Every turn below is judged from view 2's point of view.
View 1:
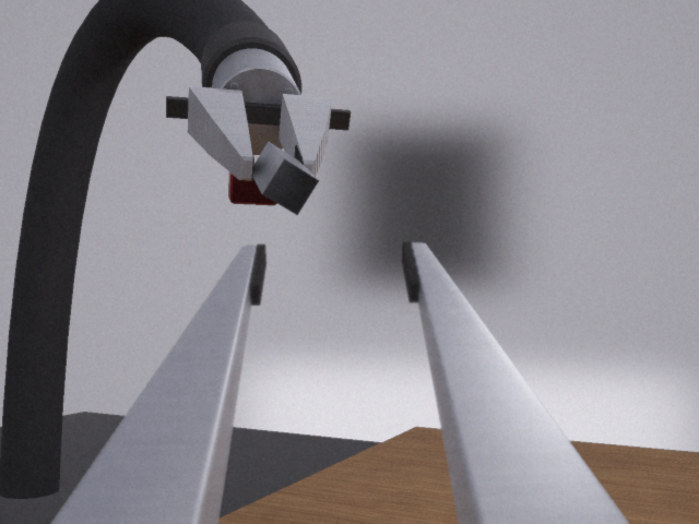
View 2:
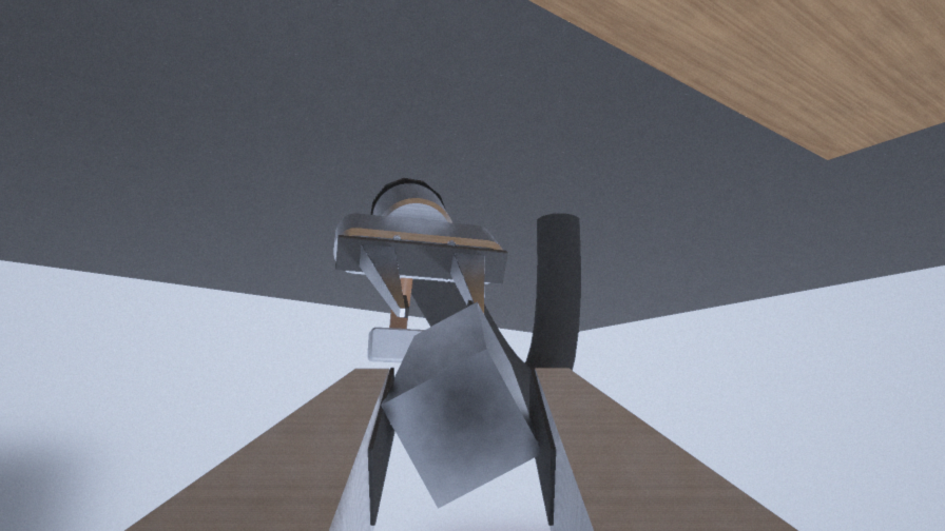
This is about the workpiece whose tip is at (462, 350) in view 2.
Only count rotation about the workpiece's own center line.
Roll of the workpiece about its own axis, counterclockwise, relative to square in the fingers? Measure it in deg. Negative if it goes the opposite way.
28
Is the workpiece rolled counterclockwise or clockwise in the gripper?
counterclockwise
